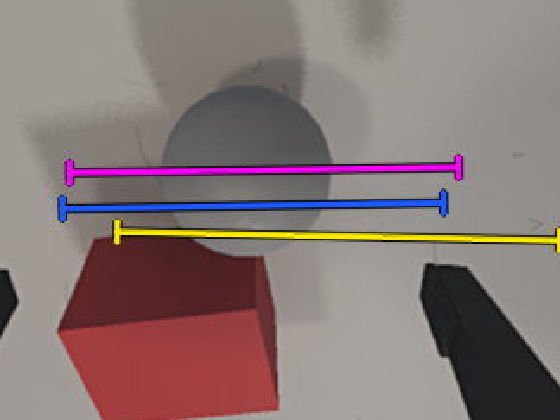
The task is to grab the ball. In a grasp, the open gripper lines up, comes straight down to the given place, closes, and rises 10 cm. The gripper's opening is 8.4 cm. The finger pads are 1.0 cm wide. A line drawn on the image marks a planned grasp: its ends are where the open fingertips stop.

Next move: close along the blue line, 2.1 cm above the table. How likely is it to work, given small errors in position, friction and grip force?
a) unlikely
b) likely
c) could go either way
b
